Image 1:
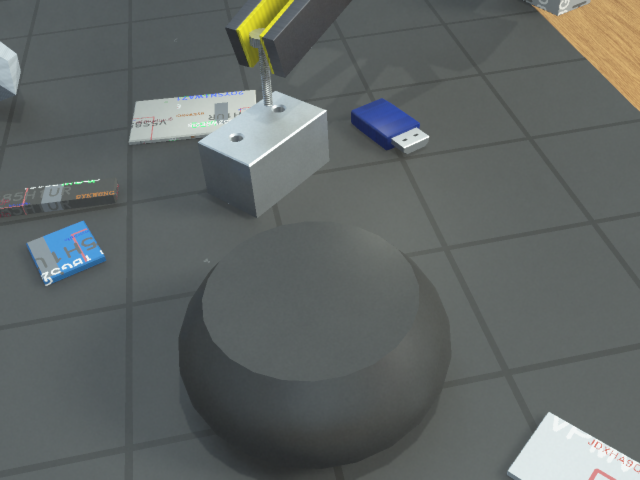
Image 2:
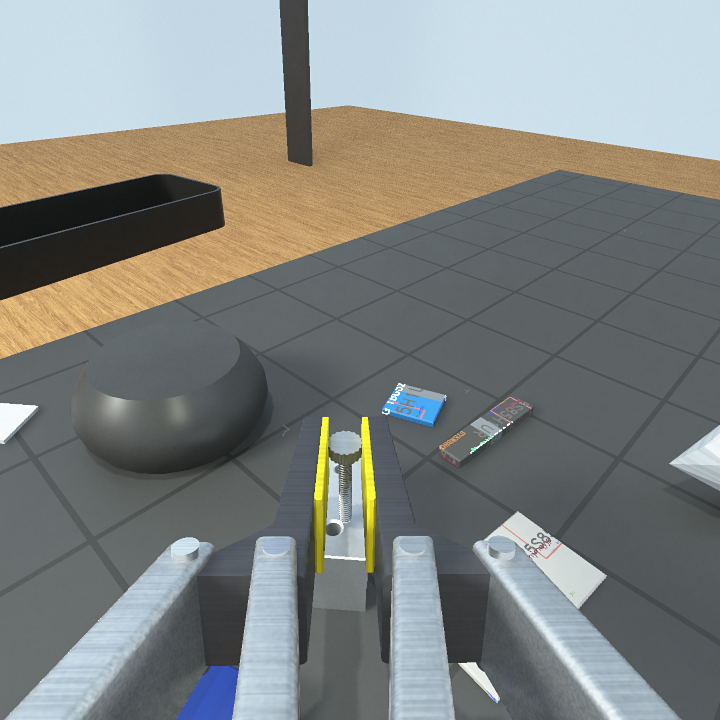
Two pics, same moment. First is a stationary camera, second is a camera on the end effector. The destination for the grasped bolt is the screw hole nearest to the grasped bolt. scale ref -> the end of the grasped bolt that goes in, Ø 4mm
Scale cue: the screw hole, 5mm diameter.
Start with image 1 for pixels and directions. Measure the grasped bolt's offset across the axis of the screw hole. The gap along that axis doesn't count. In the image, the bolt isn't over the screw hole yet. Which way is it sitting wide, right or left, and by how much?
Left, 4 mm

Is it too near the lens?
No

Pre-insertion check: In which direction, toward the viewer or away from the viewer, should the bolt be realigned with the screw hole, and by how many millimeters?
Toward the viewer, 1 mm
